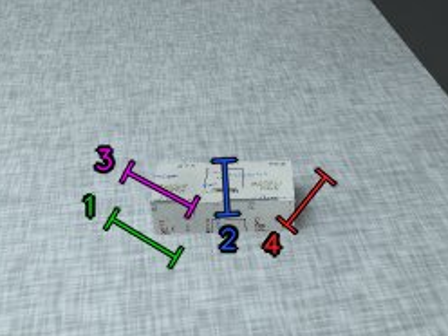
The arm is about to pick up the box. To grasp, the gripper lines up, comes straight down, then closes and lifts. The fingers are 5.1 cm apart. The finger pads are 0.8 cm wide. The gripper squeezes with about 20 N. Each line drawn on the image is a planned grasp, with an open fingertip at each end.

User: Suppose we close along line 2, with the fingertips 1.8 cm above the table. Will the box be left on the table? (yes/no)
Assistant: no
